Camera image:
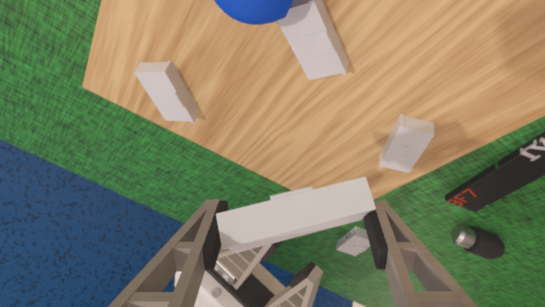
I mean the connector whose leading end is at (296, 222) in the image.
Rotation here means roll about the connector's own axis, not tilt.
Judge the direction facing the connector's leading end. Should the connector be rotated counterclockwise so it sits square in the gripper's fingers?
Yes
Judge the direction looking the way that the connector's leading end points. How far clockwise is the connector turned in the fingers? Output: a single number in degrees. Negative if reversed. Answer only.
-15
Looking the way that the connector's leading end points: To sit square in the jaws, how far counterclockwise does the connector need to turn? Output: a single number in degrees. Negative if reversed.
-15
